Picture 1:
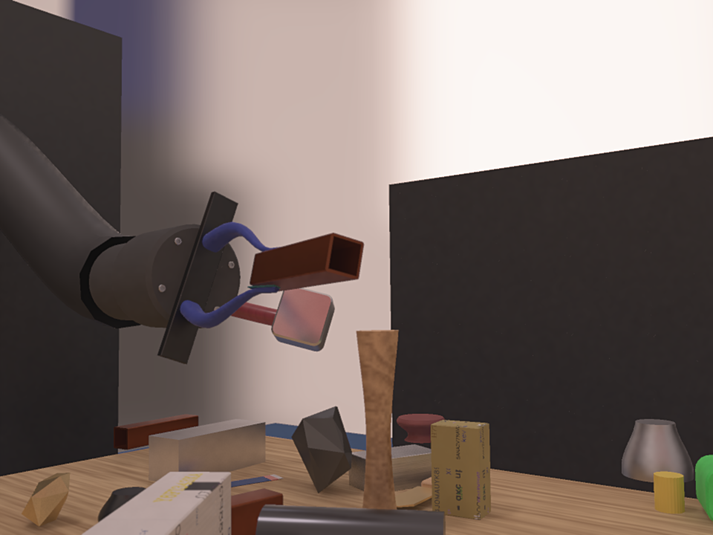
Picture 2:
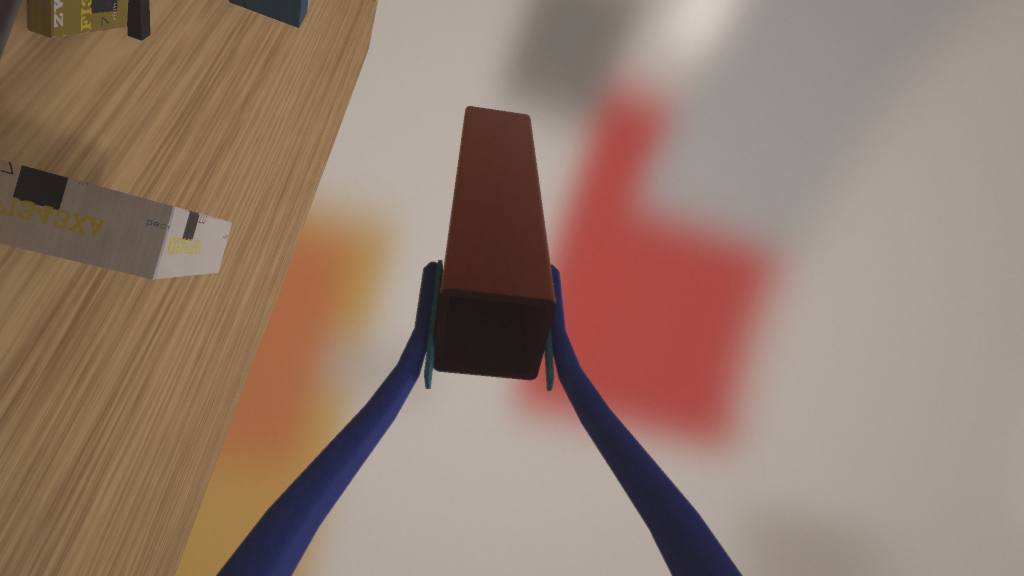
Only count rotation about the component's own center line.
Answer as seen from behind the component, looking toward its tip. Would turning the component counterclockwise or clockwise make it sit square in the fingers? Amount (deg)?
counterclockwise, 6.7 degrees
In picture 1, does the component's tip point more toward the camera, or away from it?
toward
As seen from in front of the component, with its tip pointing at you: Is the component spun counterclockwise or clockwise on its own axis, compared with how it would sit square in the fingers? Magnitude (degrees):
counterclockwise, 6.7 degrees
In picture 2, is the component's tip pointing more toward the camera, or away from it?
away
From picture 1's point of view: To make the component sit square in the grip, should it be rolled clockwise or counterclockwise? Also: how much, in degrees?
clockwise, 6.7 degrees
